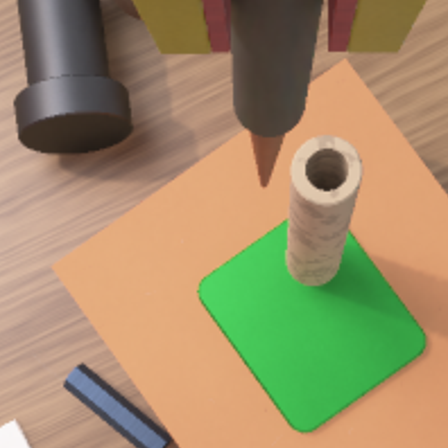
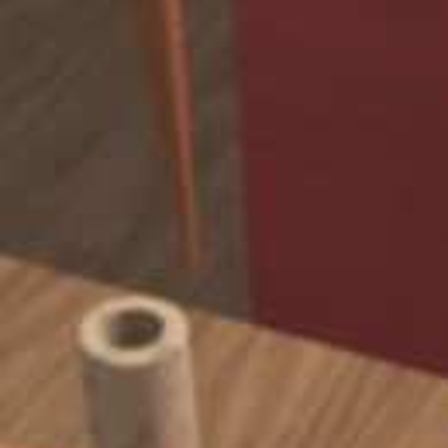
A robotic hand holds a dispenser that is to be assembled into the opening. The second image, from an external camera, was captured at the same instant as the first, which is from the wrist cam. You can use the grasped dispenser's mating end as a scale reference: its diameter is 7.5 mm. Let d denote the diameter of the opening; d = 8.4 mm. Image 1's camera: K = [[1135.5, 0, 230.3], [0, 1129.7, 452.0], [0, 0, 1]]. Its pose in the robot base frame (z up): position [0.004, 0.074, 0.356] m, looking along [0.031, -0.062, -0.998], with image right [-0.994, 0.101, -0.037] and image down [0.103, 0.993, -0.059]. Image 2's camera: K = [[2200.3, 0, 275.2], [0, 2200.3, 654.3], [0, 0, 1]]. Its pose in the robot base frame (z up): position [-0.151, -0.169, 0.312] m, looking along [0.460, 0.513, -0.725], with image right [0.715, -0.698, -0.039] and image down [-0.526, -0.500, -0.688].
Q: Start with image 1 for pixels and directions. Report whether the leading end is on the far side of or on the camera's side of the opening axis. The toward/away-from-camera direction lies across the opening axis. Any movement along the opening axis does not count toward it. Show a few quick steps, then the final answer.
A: Image 1: leading end at (264, 183), opening at (327, 169)
Image 2: leading end at (190, 261), opening at (132, 328)
Let g be the gap along the axis, d the offset away from image 1's camera, and s the offset to the right in image 1
s ≈ -11.9 mm
In image 1 it looks -4.2 mm out along the axis: 0.3 g + 0.95 d + 0.08 s = -4.2
In image 2 it looks 7.8 mm out along the axis: 0.79 g - 0.54 d - 0.29 s = 7.8
Solving: g = 2.6 mm, d = -4.2 mm
=> camera's side

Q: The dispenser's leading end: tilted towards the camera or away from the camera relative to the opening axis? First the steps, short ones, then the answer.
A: If it were straight, the dispenser would be seen about 17° from end-on
It's seen about 13° from end-on
Its back end leans 17 - 13 = 4° towards the camera, so its leading end points away from the camera
=> away

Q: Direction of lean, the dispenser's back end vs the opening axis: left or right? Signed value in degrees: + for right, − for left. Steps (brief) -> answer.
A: Leading end at (264, 183)
50 mm back along its center line: (269, 104)
If it were straight, that would be at (261, 84)
The difference has a component of 9.1 px right
At about 6.76 px/mm, that's 9.1 / 6.76 = 1.3 mm
Its back end leans asin(1.3 / 50) = 1° that way, so its leading end points left
=> 1
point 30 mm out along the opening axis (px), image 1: (335, 114)
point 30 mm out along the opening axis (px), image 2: (109, 124)
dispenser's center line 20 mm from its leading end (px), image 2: (171, 125)
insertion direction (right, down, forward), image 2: [0.04, 0.69, 0.72]
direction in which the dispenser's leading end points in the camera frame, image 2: [0.09, 0.71, 0.70]
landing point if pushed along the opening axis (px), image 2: (192, 277)
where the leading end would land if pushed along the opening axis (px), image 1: (264, 187)
